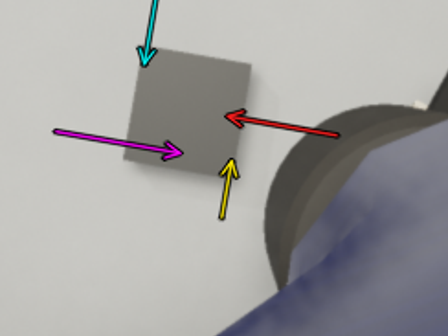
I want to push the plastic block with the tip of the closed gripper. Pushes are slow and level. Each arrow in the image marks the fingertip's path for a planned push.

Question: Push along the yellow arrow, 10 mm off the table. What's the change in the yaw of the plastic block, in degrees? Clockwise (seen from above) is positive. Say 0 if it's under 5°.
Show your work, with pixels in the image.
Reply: The push goes from (221, 217) to (231, 161).
In the image, it goes mostly up.
The center of mass is at (188, 110).
The push's line passes right of the center of mass.
Pushing up, right of the center of mass, turns it counterclockwise.
Answer: -25
